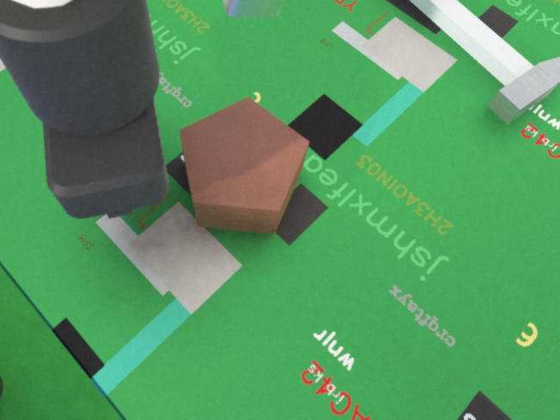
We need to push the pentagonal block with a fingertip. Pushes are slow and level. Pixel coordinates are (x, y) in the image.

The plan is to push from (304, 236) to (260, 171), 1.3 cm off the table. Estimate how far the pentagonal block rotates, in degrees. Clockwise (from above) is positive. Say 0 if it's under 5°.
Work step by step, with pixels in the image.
In the image, it goes mostly up.
The center of mass is at (241, 168). Projected to the push's height, it's at (241, 174).
The push's line passes right of the center of mass.
Pushing up, right of the center of mass, turns it counterclockwise.
Answer: -28
